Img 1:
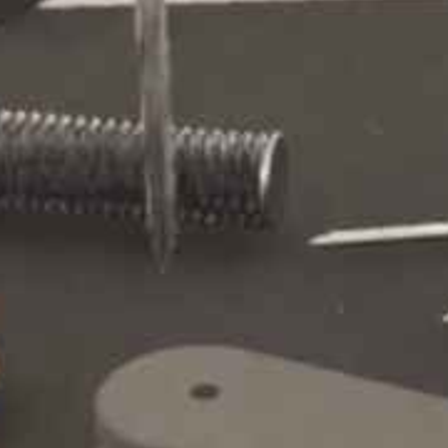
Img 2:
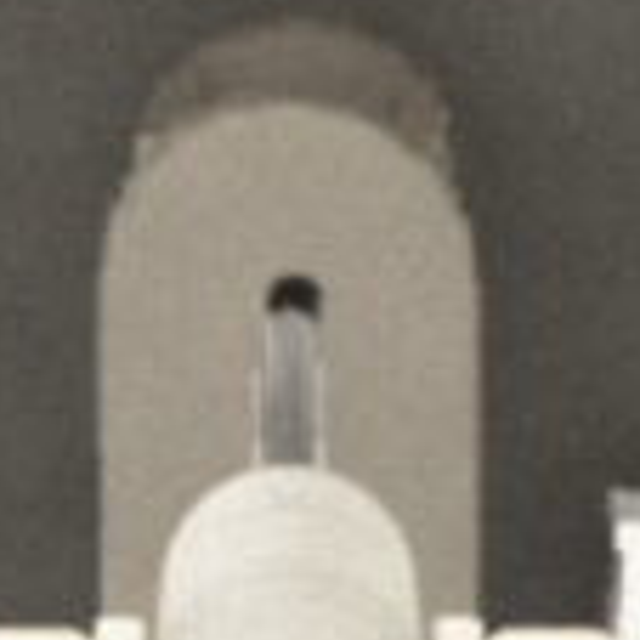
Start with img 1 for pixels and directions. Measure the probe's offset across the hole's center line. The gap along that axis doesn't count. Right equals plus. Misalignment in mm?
-4 mm

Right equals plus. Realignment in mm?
4 mm

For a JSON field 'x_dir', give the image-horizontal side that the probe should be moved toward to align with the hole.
right

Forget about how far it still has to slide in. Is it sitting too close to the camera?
No

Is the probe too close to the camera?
No.
